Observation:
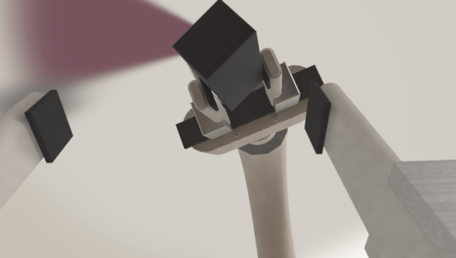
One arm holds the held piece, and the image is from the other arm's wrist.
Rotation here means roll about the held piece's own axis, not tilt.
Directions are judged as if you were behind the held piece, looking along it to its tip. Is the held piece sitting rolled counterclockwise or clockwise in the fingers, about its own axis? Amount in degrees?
Clockwise, 22°

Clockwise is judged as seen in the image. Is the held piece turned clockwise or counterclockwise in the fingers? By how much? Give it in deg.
Counterclockwise, 22°

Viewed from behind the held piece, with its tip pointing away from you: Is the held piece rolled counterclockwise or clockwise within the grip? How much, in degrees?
Clockwise, 22°
